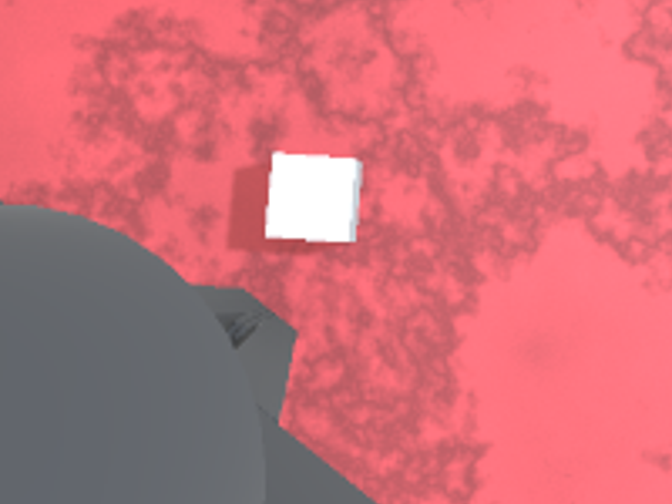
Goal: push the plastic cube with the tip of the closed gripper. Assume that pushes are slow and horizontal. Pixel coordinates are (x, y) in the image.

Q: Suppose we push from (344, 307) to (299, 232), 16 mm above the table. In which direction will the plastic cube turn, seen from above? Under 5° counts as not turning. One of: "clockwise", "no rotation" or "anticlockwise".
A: clockwise

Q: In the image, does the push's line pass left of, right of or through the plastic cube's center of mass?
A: Left of it

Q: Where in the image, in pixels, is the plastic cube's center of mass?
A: (315, 198)

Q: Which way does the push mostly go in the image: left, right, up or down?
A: up
